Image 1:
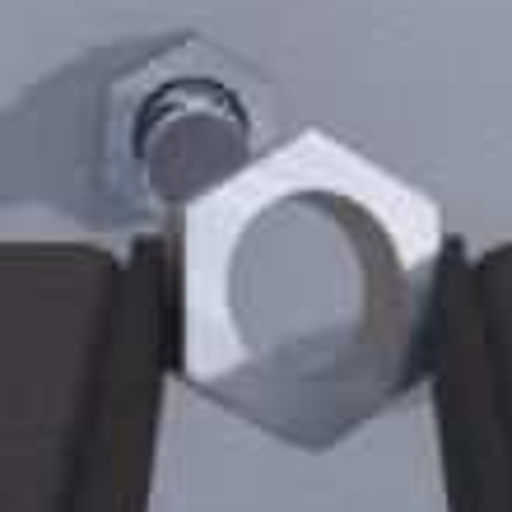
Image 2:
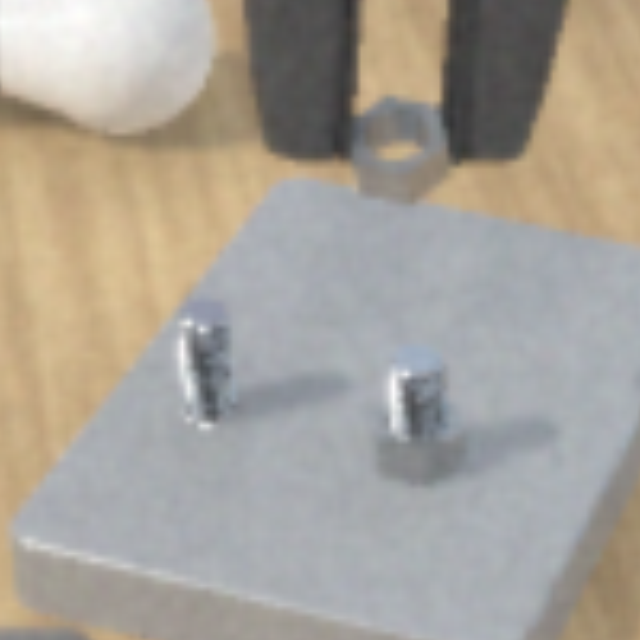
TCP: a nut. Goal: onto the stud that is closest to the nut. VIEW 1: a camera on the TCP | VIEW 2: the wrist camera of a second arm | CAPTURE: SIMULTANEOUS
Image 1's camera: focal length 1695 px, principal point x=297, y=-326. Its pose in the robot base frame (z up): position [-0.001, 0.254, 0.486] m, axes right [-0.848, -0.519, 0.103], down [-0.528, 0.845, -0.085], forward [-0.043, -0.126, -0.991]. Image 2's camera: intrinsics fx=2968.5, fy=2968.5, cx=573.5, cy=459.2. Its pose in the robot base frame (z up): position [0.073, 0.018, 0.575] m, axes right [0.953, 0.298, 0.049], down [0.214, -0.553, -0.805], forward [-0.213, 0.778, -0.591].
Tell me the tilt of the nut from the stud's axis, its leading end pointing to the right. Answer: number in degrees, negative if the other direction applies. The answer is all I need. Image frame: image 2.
6

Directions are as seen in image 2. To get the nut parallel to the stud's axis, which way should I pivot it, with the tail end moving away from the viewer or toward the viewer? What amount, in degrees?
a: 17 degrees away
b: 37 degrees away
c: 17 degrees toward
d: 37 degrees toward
a

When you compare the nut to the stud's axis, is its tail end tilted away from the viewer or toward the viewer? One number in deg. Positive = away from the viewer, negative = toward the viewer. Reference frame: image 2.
-17
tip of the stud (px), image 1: x=197, y=164
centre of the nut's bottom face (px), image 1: x=280, y=288
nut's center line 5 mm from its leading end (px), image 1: x=315, y=286
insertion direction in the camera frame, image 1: [-0.10, 0.08, 0.99]
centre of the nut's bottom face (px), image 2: x=401, y=168
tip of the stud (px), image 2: x=417, y=359
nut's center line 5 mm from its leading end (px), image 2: x=396, y=135
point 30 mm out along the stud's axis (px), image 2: x=422, y=116
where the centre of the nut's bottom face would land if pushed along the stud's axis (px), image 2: x=398, y=361
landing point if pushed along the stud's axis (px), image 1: x=238, y=163

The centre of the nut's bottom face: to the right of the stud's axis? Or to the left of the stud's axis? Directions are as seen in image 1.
right

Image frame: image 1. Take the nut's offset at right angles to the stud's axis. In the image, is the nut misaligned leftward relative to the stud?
No
